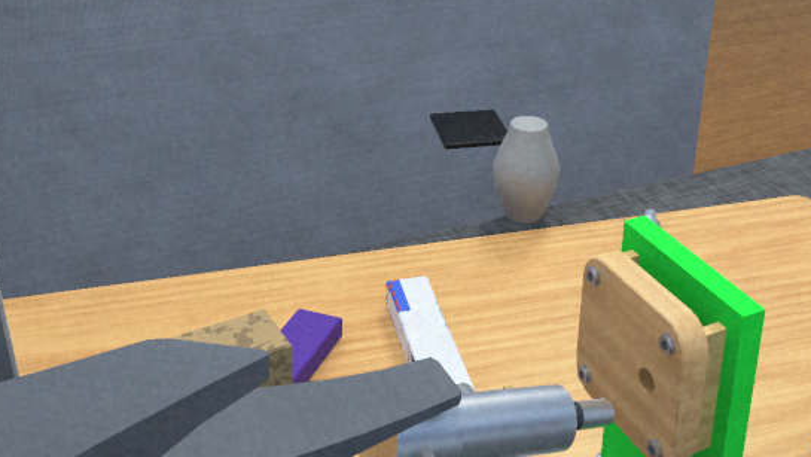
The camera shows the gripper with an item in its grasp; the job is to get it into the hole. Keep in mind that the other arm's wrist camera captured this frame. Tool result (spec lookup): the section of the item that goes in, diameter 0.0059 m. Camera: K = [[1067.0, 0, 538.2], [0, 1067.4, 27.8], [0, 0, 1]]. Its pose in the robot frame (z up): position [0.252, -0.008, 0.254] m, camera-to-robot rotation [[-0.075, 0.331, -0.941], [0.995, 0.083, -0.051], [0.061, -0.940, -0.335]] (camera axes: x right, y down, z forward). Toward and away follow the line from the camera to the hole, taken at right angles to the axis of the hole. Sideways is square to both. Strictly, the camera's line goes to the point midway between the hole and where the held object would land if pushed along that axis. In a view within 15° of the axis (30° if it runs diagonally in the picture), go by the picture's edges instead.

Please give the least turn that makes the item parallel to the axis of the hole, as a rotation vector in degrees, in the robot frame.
[12, 8, 0]
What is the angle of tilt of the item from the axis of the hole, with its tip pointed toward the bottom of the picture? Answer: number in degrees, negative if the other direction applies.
10
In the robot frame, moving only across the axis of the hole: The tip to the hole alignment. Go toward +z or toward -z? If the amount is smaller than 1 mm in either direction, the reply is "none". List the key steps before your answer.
Move toward the bottom of the picture ≈ -3.4 mm, along [0.58, 0.41, -0.70]
Move away from the viewer ≈ 5.9 mm, along [-0.58, -0.40, -0.71]
z: -3.4 × -0.7 + 5.9 × -0.71 = -1.8 mm
Answer: -z
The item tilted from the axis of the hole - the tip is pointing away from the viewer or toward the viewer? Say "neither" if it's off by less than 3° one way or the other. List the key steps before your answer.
If it were straight, the item would be seen about 61° from end-on
It's seen about 52° from end-on
Its rear end leans 61 - 52 = 9° toward the viewer, so its tip points away from the viewer
Answer: Away
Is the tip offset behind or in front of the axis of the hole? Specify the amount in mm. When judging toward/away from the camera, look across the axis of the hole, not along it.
In front, 5.9 mm
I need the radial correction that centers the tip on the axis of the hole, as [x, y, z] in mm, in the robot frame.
[-5.4, -3.8, -1.8]
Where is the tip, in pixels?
[607, 412]
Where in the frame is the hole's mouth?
[646, 381]
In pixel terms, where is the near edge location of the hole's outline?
[652, 378]
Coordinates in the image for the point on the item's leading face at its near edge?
[614, 410]
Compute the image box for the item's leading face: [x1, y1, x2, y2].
[600, 399, 614, 424]
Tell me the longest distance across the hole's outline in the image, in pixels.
28 px
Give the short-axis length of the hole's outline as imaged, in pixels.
14 px
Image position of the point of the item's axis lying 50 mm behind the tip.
[405, 435]
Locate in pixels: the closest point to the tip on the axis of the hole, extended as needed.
[590, 400]
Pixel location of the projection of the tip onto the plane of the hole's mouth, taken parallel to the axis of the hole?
[664, 391]
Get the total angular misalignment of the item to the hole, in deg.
14°
